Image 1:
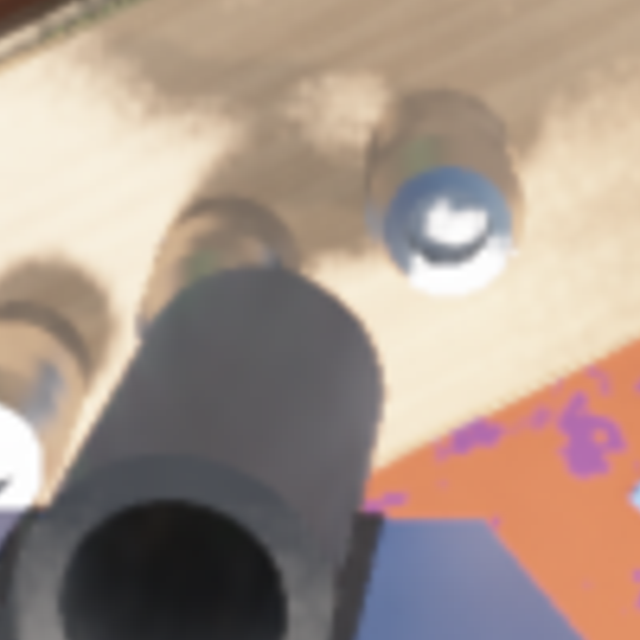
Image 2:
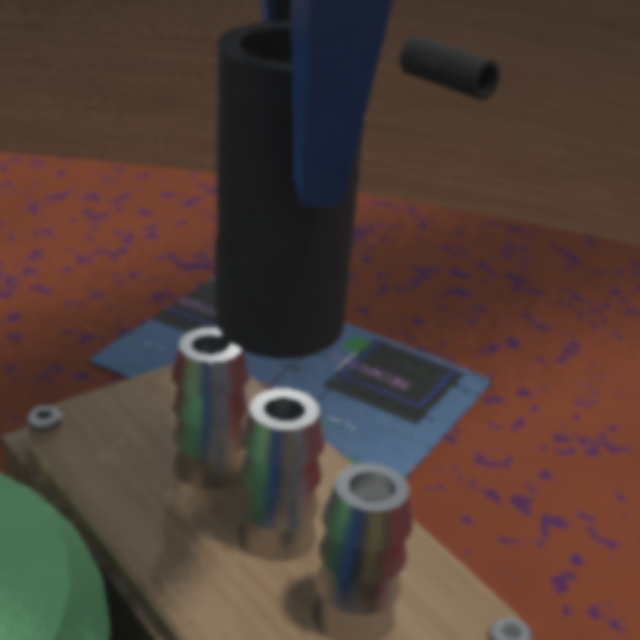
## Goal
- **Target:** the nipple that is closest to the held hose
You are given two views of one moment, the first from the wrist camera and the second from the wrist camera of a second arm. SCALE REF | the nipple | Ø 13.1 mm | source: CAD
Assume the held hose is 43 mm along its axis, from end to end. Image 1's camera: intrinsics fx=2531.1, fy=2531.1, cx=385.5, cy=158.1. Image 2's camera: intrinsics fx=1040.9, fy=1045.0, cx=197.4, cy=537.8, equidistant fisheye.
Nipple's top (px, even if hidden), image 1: (209, 348)
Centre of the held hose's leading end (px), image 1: (259, 388)
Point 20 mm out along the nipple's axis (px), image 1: (192, 429)
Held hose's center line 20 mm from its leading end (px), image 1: (224, 478)
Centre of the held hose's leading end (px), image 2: (279, 321)
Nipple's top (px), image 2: (284, 408)
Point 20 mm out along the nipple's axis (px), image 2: (291, 292)
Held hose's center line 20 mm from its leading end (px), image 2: (286, 201)
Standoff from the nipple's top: 13 mm
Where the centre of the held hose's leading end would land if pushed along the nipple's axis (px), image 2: (276, 392)
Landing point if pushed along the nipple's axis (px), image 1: (266, 339)

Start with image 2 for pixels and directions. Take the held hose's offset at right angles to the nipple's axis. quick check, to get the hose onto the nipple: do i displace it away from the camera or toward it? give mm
toward the camera, 4 mm

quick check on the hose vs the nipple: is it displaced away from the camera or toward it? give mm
away from the camera, 4 mm

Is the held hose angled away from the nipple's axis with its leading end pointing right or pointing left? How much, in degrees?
Left, 1°

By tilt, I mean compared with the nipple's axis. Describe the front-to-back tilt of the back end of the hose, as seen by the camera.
Leaning toward the camera

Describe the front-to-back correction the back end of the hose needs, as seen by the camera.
Leaning away from the camera
